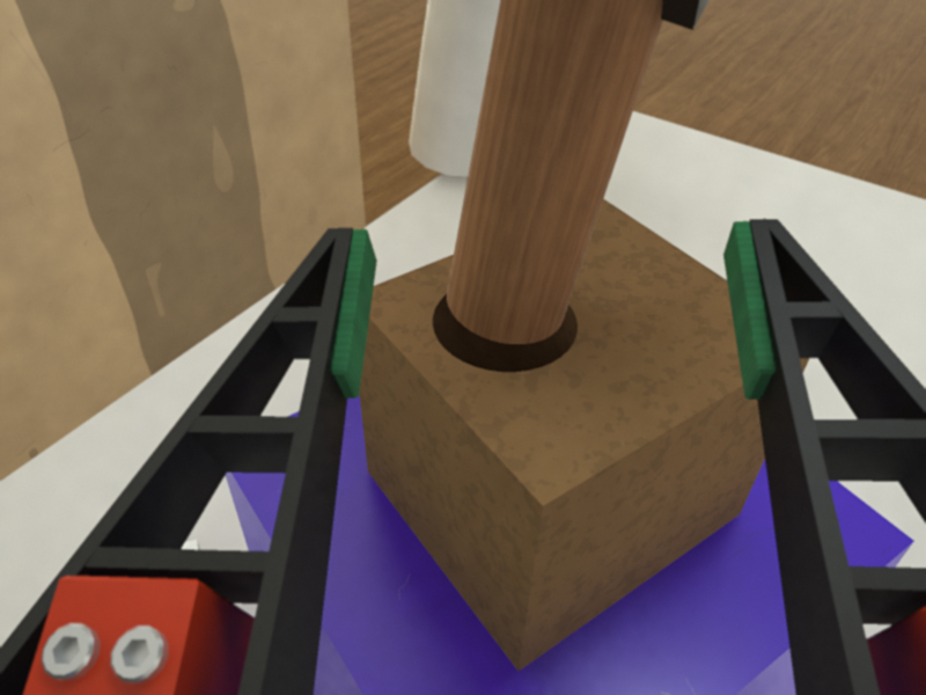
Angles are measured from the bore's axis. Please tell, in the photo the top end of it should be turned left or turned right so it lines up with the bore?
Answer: left

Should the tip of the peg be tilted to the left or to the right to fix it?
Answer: The tip should be tilted to the right.

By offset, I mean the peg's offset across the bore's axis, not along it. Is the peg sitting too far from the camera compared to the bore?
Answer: Yes
